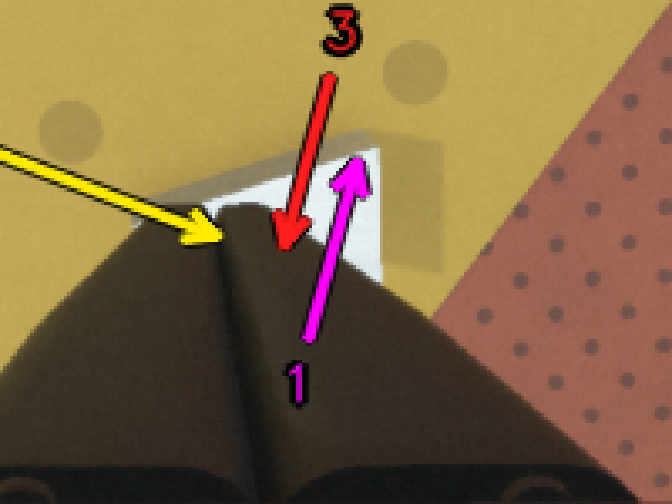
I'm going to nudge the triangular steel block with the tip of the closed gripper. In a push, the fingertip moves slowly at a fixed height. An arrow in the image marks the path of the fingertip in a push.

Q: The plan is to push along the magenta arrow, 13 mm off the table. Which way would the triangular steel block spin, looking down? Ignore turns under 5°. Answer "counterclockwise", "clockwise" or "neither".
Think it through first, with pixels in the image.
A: The push goes from [309, 337] to [357, 163].
In the image, it goes mostly up.
The center of mass is at [291, 208]. Projected to the push's height, it's at [293, 212].
The push's line passes right of the center of mass.
Pushing up, right of the center of mass, turns it counterclockwise.
Answer: counterclockwise
